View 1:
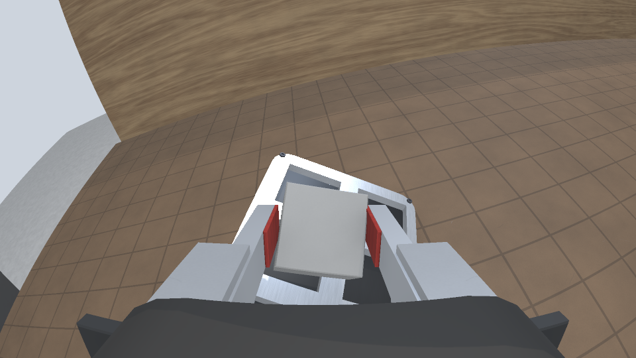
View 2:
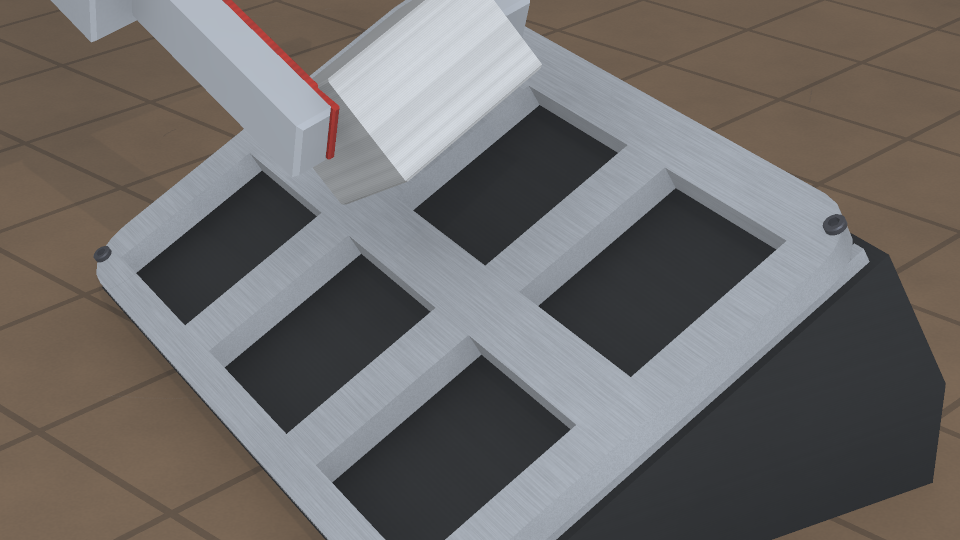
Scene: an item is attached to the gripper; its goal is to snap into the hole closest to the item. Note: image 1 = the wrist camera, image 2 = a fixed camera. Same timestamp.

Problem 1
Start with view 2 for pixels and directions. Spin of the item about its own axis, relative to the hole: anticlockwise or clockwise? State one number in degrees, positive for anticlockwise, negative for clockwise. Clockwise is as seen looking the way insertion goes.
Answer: 11

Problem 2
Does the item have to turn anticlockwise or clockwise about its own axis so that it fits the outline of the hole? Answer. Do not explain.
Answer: clockwise

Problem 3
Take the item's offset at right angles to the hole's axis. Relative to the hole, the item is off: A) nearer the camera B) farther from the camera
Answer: A

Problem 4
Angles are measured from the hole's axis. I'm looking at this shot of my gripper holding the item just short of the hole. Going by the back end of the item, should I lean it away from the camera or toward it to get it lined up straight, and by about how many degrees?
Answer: Toward the camera, 27°

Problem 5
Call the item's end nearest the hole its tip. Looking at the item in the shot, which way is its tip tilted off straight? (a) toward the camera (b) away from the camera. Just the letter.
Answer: a

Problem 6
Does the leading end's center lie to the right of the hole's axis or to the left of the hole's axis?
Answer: left

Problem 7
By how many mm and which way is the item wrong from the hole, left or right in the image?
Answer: 9.5 mm left
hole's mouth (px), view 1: (291, 251)
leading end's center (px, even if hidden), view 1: (315, 238)
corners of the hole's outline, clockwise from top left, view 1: (268, 215), (330, 236), (318, 292), (246, 268)
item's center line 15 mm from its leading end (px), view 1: (319, 234)
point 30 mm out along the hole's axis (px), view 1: (303, 222)
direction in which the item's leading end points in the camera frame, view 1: [-0.16, 0.34, 0.93]
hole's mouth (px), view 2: (507, 171)
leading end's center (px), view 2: (440, 138)
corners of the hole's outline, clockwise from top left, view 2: (394, 196), (528, 85), (627, 145), (485, 265)
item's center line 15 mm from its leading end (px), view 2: (401, 87)
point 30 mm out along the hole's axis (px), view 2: (453, 81)
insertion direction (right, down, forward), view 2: [0.43, 0.67, 0.61]
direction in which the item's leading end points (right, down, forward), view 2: [0.60, 0.78, 0.18]
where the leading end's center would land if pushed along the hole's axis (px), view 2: (477, 197)
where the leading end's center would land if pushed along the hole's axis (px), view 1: (306, 256)
